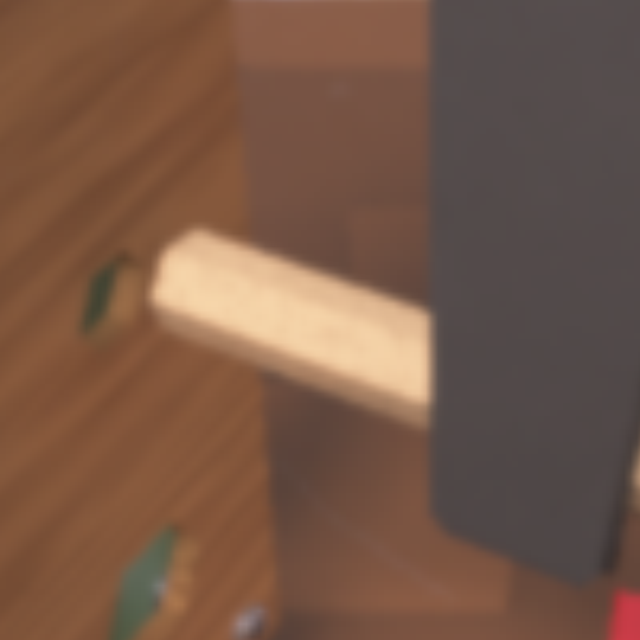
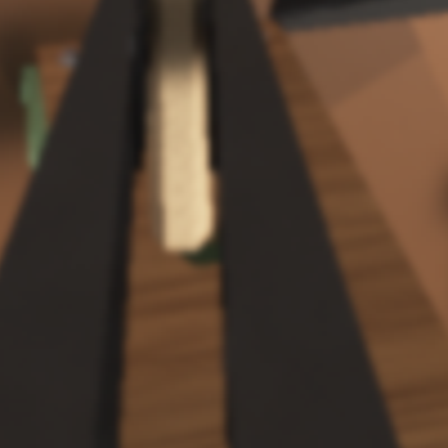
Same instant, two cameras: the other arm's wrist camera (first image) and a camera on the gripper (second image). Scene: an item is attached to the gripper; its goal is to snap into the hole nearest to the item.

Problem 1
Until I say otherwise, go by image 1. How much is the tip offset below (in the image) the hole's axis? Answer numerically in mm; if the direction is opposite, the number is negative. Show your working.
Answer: Tip at (180, 279), hole at (112, 302)
Gap along the axis ≈ 3.9 mm
Pushed straight in, it lands at (137, 263)
Its miss has a component of 44.9 px toward the top of the picture
Scale that way ≈ 13.4 px/mm
Offset = 44.9 / 13.4 = 3.4 mm
Answer: -3.4
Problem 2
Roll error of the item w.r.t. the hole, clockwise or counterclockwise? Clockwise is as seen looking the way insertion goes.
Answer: clockwise
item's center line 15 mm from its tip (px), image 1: (354, 344)
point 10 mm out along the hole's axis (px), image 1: (225, 345)
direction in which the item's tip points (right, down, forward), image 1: [-0.87, -0.33, 0.36]
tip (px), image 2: (180, 231)
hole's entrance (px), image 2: (204, 246)
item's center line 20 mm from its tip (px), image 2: (178, 96)
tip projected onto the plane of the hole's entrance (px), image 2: (181, 256)
